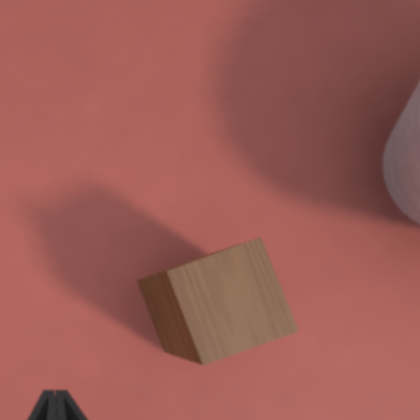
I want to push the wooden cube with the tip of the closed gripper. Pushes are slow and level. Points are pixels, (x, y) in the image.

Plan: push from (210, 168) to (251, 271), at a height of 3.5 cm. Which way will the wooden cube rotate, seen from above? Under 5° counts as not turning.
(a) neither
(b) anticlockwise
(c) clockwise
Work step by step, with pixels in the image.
In the image, it goes mostly down.
The center of mass is at (206, 302). Projected to the push's height, it's at (217, 301).
The push's line passes right of the center of mass.
Pushing down, right of the center of mass, turns it clockwise.
Answer: c
